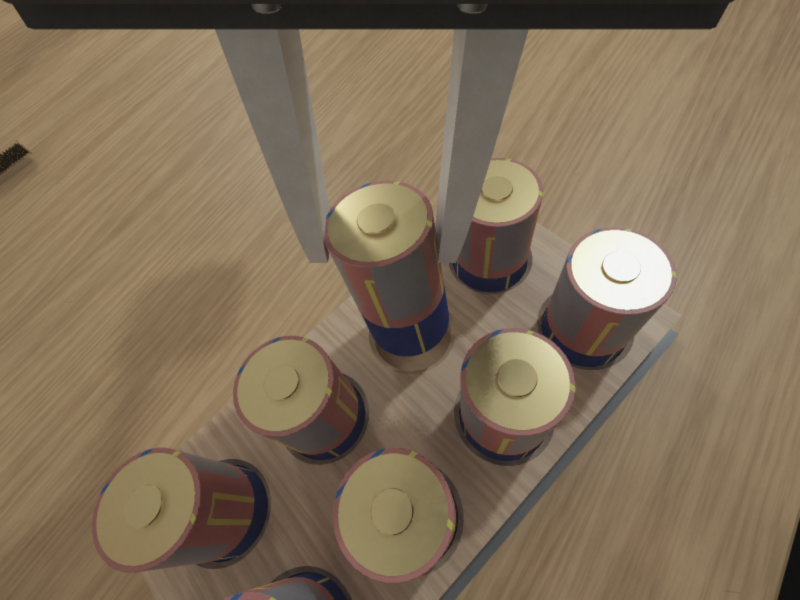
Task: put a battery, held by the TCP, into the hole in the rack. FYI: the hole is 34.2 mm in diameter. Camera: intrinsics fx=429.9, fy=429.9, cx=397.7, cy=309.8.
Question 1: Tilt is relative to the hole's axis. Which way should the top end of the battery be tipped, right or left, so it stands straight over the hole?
It should be tipped right.
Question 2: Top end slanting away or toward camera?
away
